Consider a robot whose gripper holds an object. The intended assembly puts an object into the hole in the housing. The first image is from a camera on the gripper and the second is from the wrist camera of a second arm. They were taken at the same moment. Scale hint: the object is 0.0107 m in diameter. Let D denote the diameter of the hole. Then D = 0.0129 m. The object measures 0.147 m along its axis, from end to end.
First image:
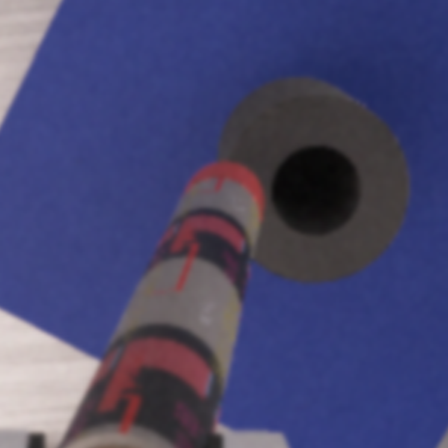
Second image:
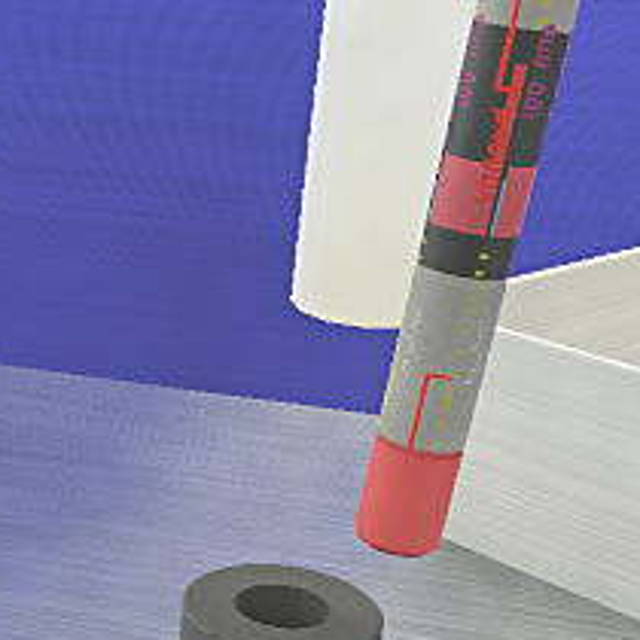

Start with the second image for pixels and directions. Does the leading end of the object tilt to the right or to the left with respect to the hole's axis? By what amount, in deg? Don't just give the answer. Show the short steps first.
Leading end at [394, 542]
50 mm back along its center line: [490, 152]
If it were straight, that would be at [452, 150]
The difference has a component of 38.8 px to the right
At about 9.09 px/mm, that's 38.8 / 9.09 = 4.3 mm
Its rear end leans asin(4.3 / 50) = 5° that way, so its leading end points to the left
=> left, 5 degrees

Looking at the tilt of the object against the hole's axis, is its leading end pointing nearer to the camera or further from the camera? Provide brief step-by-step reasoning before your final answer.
Leading end at [394, 542]
50 mm back along its center line: [490, 152]
If it were straight, that would be at [452, 150]
The difference has a component of 2.5 px further from the camera
At about 1.58 px/mm, that's 2.5 / 1.58 = 1.6 mm
Its rear end leans asin(1.6 / 50) = 2° that way, so its leading end points nearer to the camera
=> nearer

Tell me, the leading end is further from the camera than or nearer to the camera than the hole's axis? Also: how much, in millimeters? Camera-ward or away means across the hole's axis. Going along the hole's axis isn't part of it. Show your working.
Leading end at [394, 542], hole at [282, 606]
Gap along the axis ≈ 12.5 mm
Pushed straight in, it lands at [382, 628]
Its miss has a component of 7.9 px nearer to the camera
Scale that way ≈ 3.4 px/mm
Offset = 7.9 / 3.4 = 2.3 mm
=> nearer, 2.3 mm

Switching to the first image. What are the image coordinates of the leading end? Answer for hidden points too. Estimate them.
[224, 200]

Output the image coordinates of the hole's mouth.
[316, 190]

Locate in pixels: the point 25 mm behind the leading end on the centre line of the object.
[212, 235]

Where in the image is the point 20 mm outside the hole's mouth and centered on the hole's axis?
[327, 208]

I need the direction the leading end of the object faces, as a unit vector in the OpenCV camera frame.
[0.13, -0.31, 0.94]

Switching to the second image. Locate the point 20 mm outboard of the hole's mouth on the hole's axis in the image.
[298, 469]

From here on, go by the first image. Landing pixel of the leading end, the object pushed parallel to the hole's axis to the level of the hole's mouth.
[222, 189]

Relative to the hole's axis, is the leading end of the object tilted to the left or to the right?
right

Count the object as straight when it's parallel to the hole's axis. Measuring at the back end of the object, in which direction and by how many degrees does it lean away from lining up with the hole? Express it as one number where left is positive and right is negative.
+5°
